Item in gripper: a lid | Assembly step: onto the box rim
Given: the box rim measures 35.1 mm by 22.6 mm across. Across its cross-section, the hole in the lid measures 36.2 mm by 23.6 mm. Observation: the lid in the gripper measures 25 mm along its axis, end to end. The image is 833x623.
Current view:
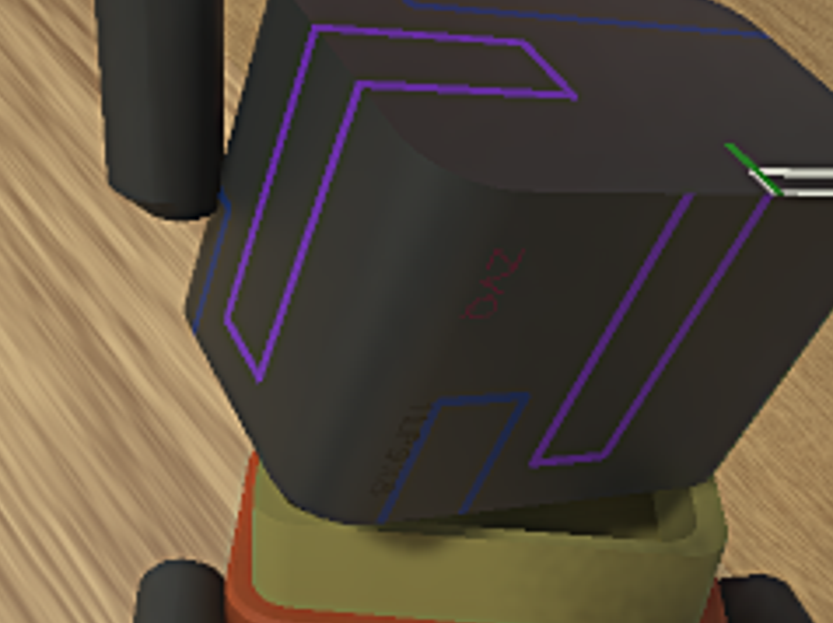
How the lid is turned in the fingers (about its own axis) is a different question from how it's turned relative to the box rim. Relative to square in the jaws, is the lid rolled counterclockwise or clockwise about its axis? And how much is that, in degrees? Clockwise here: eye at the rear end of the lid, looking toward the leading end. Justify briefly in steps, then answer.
Across its leading end, its midline runs from (225, 399) to (648, 371)
Square in the fingers, that would run from (210, 312) to (689, 453)
So it's rolled about 29° counterclockwise
Answer: Counterclockwise, 29°

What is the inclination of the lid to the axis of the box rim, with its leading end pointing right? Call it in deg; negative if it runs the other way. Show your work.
Leading end at (454, 384)
20 mm back along its center line: (569, 149)
If it were straight, that would be at (489, 126)
The difference has a component of 82.1 px right
At about 15.61 px/mm, that's 82.1 / 15.61 = 5.3 mm
Its rear end leans asin(5.3 / 20) = 15° that way, so its leading end points left
Answer: -15

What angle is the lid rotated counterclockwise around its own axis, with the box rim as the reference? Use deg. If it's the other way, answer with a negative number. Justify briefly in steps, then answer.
Across its leading end, its midline runs from (225, 399) to (648, 371)
Matched to the box rim, that would run from (210, 311) to (689, 454)
So it's rolled about 30° counterclockwise
Answer: 30

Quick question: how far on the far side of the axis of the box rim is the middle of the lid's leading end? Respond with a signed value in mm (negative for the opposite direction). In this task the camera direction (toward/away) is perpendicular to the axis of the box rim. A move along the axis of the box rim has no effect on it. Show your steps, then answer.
Leading end at (454, 384), box rim at (484, 448)
Gap along the axis ≈ 6.0 mm
Pushed straight on, it lands at (445, 448)
Its miss has a component of 5.1 px closer to the camera
Scale that way ≈ 7.4 px/mm
Offset = 5.1 / 7.4 = 0.7 mm
Answer: -0.7

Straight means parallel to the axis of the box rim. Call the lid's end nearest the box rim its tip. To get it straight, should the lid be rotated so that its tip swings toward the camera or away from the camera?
Toward the camera

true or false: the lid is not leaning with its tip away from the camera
false
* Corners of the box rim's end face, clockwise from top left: (278, 356), (692, 385), (735, 559), (247, 520)
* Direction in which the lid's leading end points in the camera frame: [-0.25, 0.65, 0.72]
